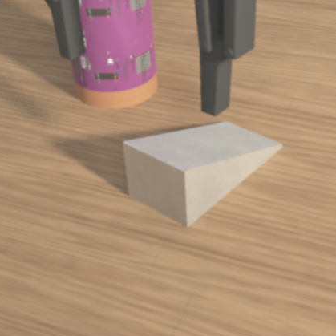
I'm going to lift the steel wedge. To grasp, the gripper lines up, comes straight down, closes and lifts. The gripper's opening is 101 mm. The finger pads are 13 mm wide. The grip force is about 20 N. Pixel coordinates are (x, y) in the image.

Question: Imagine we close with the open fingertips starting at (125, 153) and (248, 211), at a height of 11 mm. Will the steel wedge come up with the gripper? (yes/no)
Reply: yes
